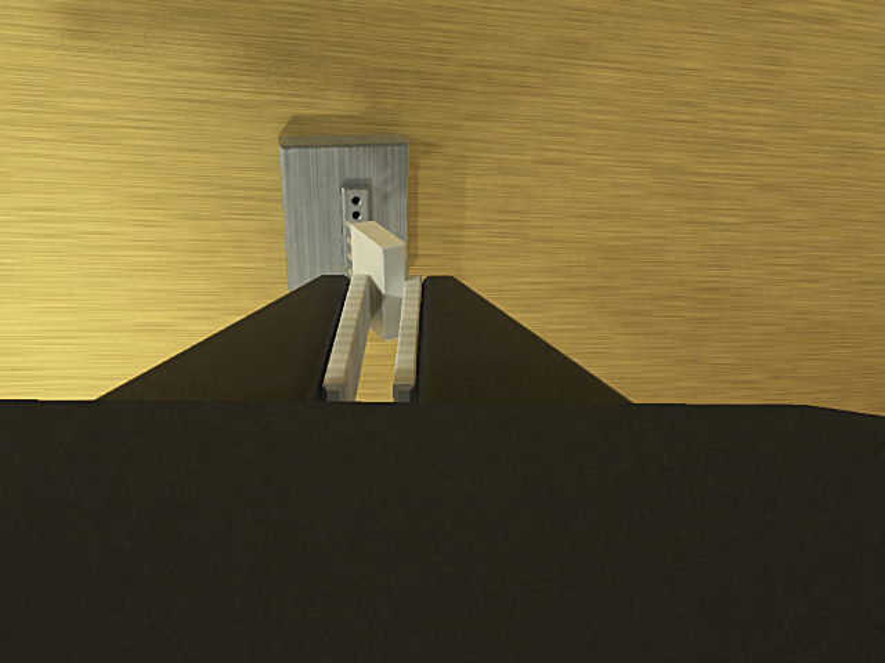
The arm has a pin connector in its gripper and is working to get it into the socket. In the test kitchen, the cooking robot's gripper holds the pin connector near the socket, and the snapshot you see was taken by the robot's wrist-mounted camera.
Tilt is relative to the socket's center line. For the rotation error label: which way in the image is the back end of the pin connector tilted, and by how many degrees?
Right, 12.8°
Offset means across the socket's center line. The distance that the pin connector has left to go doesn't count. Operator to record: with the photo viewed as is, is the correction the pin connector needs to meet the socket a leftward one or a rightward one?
Rightward
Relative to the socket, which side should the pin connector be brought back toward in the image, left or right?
Right
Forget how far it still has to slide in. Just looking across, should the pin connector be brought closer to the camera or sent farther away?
farther away
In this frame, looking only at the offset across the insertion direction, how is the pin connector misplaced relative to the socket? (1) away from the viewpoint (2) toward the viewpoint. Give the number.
2
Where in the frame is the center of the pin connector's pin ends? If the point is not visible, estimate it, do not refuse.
(350, 255)
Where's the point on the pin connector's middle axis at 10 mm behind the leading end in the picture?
(374, 276)
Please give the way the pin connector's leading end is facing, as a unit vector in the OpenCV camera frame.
[-0.43, -0.37, 0.82]
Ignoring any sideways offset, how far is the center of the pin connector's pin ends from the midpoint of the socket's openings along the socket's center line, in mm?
15 mm
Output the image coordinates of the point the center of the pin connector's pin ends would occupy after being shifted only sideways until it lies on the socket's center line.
(368, 260)
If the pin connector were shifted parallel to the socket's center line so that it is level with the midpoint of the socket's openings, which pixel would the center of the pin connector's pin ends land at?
(340, 225)
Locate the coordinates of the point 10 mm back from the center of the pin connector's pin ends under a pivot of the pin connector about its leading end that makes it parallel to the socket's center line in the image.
(358, 279)
